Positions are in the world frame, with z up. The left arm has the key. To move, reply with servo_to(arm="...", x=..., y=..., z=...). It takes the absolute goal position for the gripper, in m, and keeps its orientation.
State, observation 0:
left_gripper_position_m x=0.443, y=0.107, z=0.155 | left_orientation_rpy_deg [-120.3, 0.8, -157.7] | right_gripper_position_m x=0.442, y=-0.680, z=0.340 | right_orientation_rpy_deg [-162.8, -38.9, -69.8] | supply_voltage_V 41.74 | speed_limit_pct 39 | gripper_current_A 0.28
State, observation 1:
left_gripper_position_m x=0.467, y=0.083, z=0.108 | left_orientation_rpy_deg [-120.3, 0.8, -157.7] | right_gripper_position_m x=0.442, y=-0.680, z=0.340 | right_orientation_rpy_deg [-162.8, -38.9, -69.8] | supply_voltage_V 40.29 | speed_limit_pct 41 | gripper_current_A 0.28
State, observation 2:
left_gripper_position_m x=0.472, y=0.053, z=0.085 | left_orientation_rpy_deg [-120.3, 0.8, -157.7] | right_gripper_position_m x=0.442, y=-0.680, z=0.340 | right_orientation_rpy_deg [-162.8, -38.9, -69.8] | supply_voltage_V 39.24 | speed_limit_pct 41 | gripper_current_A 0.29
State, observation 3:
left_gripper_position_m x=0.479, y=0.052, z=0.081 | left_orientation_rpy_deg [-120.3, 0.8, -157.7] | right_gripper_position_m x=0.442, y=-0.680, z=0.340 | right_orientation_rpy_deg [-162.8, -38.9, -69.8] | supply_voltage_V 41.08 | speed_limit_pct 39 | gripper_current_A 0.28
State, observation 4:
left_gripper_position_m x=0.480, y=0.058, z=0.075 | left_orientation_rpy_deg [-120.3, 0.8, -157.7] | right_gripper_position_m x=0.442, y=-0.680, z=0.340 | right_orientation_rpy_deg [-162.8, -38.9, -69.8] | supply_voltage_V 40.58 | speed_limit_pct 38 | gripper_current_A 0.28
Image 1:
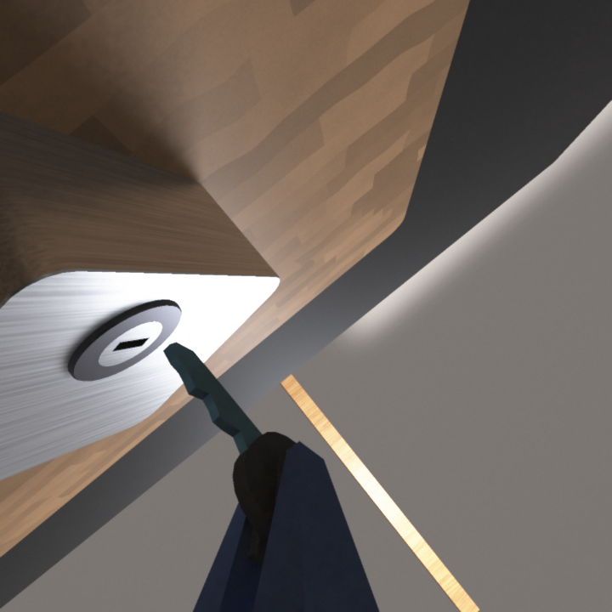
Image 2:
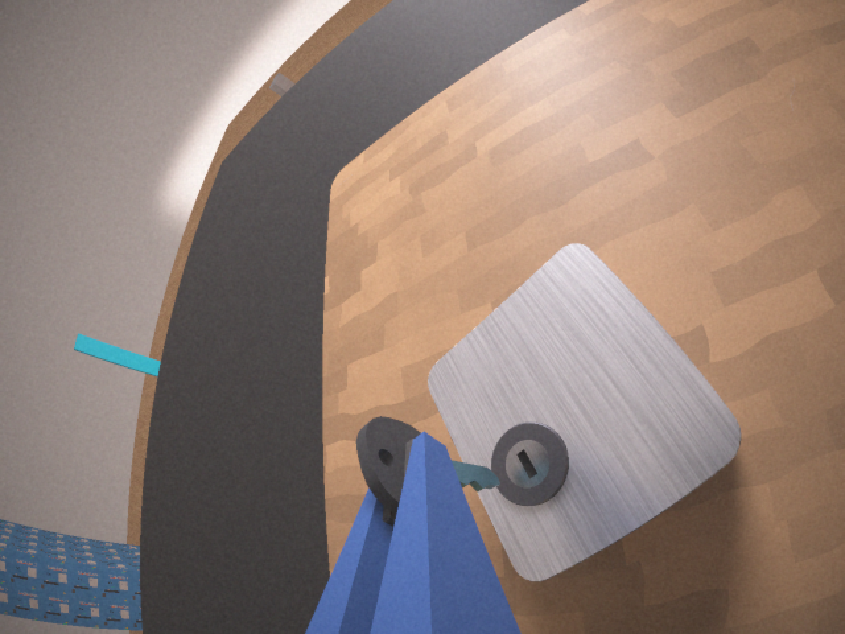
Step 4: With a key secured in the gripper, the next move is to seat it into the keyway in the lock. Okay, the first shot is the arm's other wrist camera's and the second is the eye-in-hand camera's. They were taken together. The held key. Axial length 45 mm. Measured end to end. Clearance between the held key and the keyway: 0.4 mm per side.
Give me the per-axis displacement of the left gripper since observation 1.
x=0.013, y=-0.025, z=-0.033
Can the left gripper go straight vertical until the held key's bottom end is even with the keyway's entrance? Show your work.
Now at x=0.480, y=0.058, z=0.075
Move by x=0.000, y=0.000, z=-0.007
x: 0.480 + 0.000 = 0.480
y: 0.058 + 0.000 = 0.058
z: 0.075 - 0.007 = 0.068
Answer: servo_to(arm="left", x=0.480, y=0.058, z=0.068)
